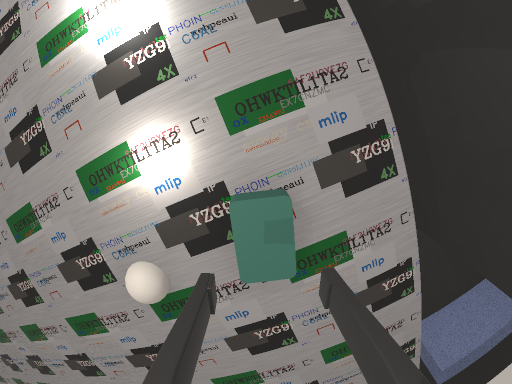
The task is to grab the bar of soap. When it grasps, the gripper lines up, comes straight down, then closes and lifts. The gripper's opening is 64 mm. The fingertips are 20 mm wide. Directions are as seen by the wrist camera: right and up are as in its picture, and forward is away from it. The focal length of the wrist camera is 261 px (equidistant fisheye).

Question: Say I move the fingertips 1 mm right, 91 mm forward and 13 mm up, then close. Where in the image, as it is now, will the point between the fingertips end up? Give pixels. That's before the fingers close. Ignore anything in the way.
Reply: (265, 238)

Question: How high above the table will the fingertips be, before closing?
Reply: 13 mm

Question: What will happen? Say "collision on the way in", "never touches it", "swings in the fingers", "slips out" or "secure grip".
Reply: secure grip
